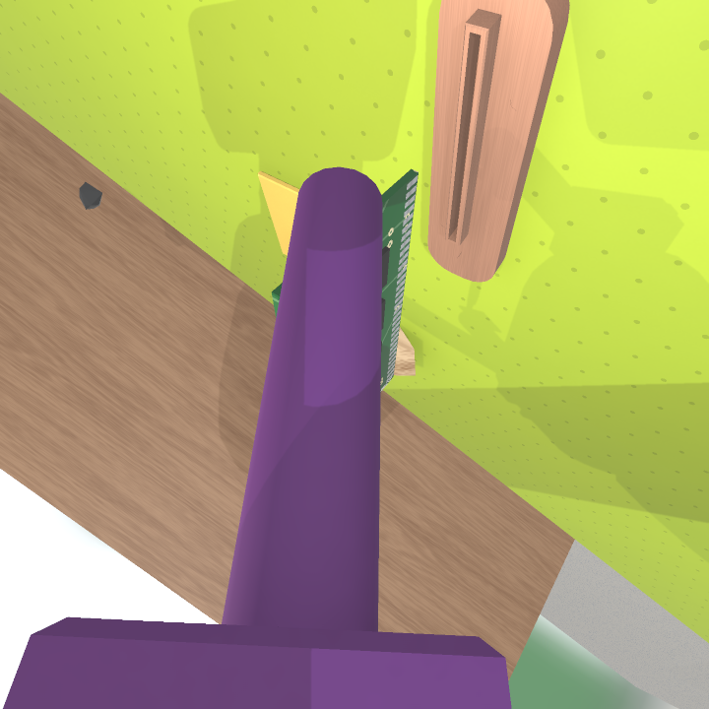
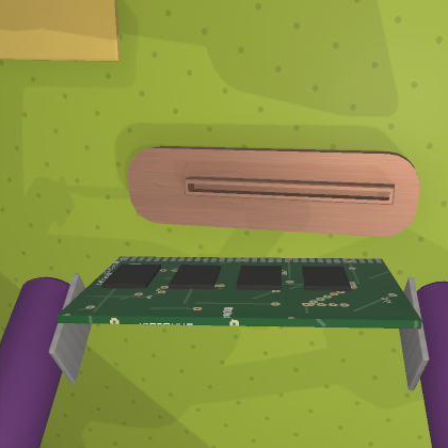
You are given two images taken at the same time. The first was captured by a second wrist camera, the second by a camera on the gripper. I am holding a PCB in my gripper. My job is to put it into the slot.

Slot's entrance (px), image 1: (461, 159)
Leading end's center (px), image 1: (400, 294)
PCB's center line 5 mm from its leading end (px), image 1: (389, 307)
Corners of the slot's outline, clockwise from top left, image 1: (469, 32), (481, 35), (455, 242), (448, 238)
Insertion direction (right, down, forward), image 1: [0.56, -0.76, 0.34]
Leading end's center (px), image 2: (249, 260)
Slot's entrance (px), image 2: (284, 191)
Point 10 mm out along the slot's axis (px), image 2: (277, 197)
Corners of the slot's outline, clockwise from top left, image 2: (188, 183), (389, 191), (388, 200), (188, 191)
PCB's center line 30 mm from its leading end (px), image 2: (239, 304)
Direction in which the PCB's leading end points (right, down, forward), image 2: [0.05, -0.34, 0.94]
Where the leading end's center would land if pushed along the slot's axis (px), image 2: (284, 219)
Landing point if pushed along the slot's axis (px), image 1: (492, 170)
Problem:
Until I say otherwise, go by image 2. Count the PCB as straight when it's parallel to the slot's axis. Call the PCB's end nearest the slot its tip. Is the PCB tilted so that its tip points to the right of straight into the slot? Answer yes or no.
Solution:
no
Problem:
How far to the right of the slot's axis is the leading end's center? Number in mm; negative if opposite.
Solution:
0
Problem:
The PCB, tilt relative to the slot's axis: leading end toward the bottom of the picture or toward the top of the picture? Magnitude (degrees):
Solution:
Down, 1°
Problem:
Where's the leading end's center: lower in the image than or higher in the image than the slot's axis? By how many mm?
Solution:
Lower, 9 mm
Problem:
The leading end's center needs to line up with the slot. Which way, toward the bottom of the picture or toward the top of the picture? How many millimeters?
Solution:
Up, 9 mm
